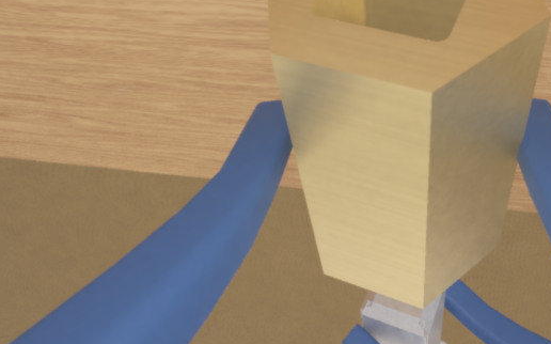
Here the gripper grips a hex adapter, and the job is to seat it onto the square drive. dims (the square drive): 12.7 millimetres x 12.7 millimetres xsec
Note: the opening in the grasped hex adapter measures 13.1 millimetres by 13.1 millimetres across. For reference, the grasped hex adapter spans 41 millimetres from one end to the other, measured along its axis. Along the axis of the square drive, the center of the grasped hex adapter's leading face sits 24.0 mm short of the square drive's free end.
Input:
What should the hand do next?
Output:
It's lined up and straight, so guide it straight on.
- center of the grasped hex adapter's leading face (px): (402, 216)
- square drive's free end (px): (404, 287)
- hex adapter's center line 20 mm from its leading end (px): (401, 129)
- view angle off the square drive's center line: 24°
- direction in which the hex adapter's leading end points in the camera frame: [0.05, 0.68, 0.73]
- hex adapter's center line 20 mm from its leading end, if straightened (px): (401, 129)
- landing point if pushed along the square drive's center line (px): (404, 287)
